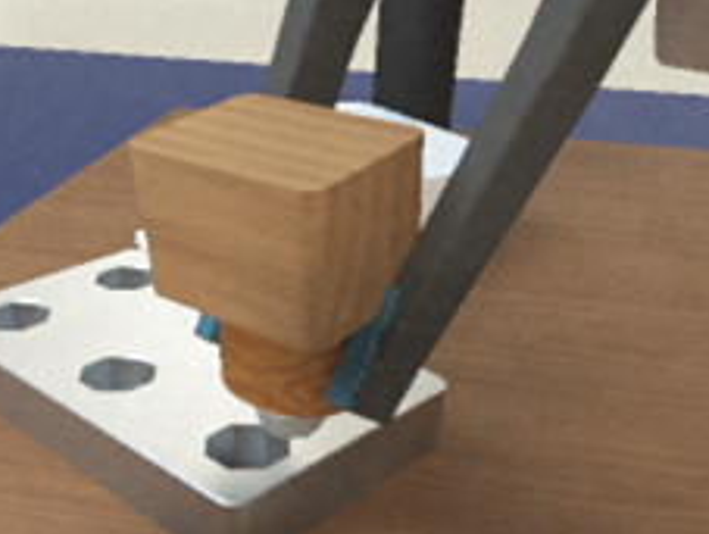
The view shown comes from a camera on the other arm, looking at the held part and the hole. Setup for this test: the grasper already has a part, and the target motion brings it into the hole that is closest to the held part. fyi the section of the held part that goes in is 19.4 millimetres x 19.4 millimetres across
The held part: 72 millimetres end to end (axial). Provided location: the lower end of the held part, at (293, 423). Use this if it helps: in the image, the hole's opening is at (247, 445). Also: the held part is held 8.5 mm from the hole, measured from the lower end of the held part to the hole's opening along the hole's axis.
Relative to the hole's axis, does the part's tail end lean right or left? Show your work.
Leading end at (293, 423)
50 mm back along its center line: (282, 240)
If it were straight, that would be at (296, 234)
The difference has a component of 14.0 px left
At about 4.45 px/mm, that's 14.0 / 4.45 = 3.1 mm
Its tail end leans asin(3.1 / 50) = 4° that way, so its leading end points right
Final answer: Left
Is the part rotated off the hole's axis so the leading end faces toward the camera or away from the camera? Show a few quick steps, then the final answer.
If it were straight, the part would be seen about 59° from end-on
It's seen about 54° from end-on
Its tail end leans 59 - 54 = 5° toward the camera, so its leading end points away from the camera
Final answer: Away
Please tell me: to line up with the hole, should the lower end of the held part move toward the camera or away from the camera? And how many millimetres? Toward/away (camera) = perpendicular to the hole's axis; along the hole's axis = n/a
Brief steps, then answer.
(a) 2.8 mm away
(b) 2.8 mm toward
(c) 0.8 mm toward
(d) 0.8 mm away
Leading end at (293, 423), hole at (247, 445)
Gap along the axis ≈ 8.5 mm
Pushed straight in, it lands at (293, 451)
Its miss has a component of 5.8 px toward the camera
Scale that way ≈ 2.04 px/mm
Offset = 5.8 / 2.04 = 2.8 mm
Final answer: a
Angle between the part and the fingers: 39 degrees
